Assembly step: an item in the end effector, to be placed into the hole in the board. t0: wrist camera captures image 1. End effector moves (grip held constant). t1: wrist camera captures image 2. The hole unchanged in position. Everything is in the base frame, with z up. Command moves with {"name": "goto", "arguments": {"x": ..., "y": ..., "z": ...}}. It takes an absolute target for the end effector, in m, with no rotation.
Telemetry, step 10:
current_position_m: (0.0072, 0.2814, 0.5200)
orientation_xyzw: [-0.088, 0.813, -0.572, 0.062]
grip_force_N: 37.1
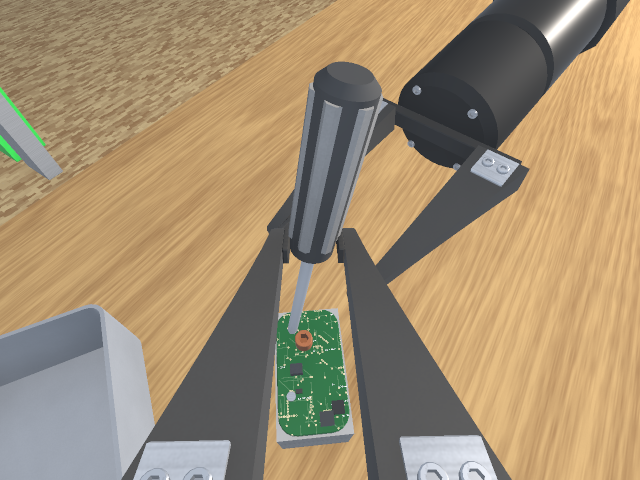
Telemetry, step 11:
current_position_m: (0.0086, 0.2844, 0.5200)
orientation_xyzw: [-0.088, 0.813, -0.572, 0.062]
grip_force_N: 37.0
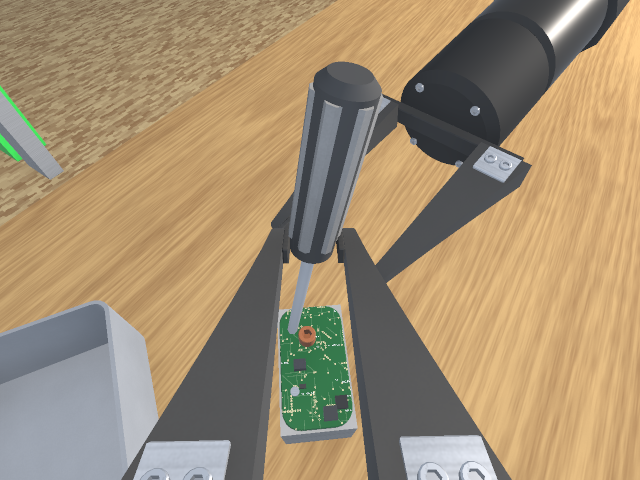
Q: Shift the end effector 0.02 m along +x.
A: {"name": "goto", "arguments": {"x": 0.0286, "y": 0.2844, "z": 0.5200}}
